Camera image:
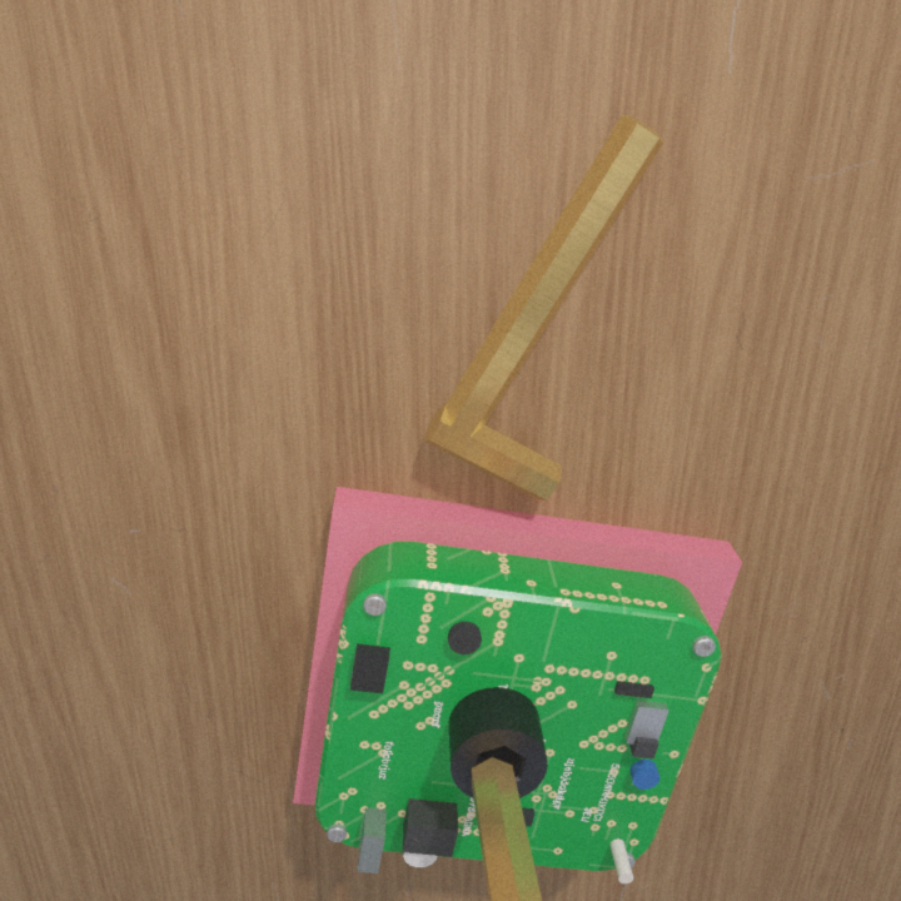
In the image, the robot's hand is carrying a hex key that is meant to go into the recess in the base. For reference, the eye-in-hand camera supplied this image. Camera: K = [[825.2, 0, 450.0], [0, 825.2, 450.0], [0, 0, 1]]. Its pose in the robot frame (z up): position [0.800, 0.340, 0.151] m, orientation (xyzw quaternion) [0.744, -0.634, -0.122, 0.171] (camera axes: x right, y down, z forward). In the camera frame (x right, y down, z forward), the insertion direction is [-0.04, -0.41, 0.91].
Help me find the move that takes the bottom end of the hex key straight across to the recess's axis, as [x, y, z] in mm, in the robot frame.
[1.5, -1.2, 0.0]
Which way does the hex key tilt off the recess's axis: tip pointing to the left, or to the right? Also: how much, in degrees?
3° left
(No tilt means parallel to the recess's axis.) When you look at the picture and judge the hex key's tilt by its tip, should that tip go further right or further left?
The tip should go further right.
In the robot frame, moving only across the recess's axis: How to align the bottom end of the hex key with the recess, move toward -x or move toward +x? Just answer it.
+x
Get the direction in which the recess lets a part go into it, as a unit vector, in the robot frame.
[0.00, 0.00, -1.00]
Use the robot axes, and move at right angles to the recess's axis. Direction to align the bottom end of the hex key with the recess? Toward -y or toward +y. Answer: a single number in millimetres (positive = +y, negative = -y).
-1.2
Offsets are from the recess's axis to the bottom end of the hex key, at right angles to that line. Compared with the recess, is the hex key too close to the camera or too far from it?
Too far
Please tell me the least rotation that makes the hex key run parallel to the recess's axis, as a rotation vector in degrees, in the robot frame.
[-2, -5, 0]
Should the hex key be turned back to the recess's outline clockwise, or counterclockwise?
clockwise
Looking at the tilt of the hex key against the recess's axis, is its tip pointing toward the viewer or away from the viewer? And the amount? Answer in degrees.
4° away
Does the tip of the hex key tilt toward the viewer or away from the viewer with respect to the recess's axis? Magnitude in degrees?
4° away
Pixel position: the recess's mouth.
(499, 767)
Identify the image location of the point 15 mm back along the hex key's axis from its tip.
(503, 837)
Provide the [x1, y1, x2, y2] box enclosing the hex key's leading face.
[474, 758, 508, 789]
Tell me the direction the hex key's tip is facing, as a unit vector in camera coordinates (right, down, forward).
[-0.08, -0.33, 0.94]
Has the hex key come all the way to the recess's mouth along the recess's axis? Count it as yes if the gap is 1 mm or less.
yes
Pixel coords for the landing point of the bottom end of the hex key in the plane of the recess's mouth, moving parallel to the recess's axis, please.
(491, 772)
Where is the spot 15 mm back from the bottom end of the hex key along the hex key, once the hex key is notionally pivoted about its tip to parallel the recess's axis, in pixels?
(498, 842)
